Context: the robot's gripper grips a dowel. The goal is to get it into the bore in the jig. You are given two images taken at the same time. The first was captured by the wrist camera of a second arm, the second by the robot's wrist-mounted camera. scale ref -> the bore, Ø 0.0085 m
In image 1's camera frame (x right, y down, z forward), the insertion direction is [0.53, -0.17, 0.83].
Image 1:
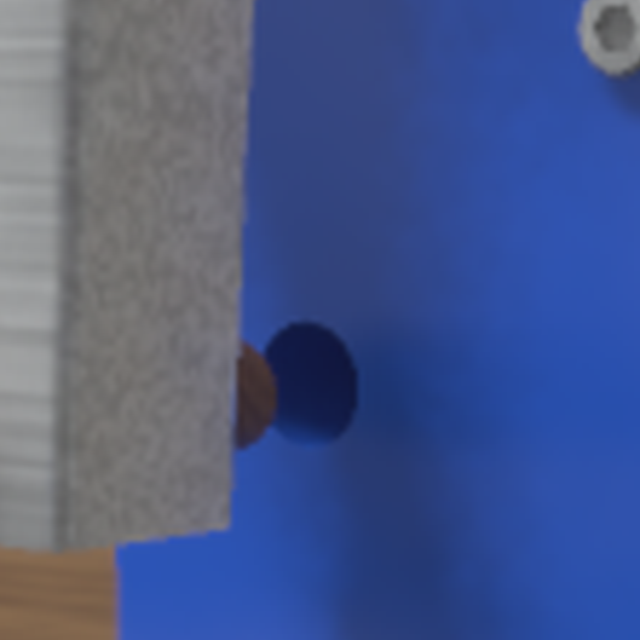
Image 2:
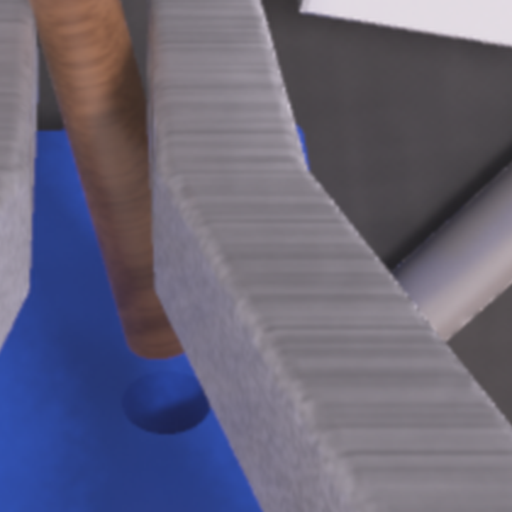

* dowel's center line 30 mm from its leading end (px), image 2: [92, 63]
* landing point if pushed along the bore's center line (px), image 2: [168, 401]
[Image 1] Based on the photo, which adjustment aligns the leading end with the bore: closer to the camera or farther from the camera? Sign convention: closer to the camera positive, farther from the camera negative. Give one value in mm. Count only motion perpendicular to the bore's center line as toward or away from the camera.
0.2
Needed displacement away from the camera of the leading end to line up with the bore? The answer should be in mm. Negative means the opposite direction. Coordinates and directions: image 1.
-0.2
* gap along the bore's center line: 8.5 mm
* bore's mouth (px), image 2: [166, 401]
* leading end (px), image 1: [223, 393]
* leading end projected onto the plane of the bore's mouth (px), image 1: [305, 384]
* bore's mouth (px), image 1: [307, 385]
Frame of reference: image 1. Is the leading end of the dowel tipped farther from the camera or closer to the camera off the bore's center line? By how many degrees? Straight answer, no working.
farther, 10.5°
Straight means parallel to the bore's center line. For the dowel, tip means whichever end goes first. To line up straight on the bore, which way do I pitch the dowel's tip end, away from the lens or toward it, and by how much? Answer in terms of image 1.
Toward the lens, 10.5°
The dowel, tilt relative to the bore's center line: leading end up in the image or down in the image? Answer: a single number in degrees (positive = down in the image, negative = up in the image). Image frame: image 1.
-2.3
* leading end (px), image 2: [166, 330]
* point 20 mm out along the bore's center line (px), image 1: [105, 406]
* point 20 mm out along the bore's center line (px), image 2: [159, 230]
